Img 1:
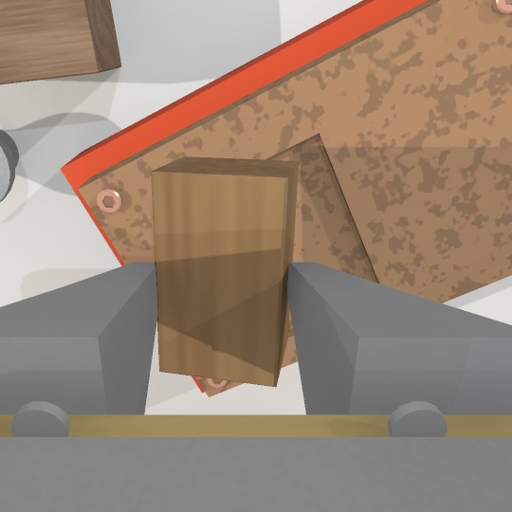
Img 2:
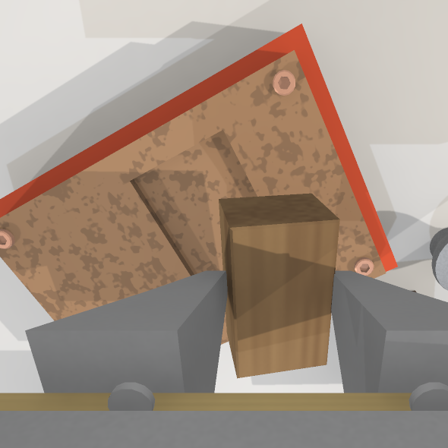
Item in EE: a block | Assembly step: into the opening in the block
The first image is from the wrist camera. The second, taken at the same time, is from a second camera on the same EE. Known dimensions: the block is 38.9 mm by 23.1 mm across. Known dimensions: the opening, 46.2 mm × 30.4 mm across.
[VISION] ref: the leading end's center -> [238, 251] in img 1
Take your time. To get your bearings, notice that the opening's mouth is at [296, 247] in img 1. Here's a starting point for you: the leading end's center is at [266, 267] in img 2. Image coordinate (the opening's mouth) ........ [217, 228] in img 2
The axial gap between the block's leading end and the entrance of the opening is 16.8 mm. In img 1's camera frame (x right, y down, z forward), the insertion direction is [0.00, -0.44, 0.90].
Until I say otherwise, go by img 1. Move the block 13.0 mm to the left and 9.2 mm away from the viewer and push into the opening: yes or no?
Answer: No. That move goes the wrong way. Tilt the block's rear end 12 deg to the right and 7 deg away from the viewer, pivoting on its leading end. Twist it 26 deg anticlockwise, as seen from its rear end. Shift the block 13.0 mm to the right and 9.2 mm away from the viewer. Then guide it straight in.
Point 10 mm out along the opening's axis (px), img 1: [302, 263]
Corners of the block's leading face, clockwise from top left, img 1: [187, 158], [296, 163], [285, 336], [190, 326]
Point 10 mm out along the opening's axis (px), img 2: [212, 239]
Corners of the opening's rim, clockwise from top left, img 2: [129, 181], [223, 129], [296, 271], [212, 309]
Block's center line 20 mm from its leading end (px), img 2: [284, 305]
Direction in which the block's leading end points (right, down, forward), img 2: [-0.23, -0.48, 0.84]
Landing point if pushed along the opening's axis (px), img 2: [267, 246]
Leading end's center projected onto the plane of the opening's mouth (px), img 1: [236, 226]
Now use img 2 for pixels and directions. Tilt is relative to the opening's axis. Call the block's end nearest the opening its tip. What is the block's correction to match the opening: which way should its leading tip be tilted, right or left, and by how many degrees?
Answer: Right, 14 degrees
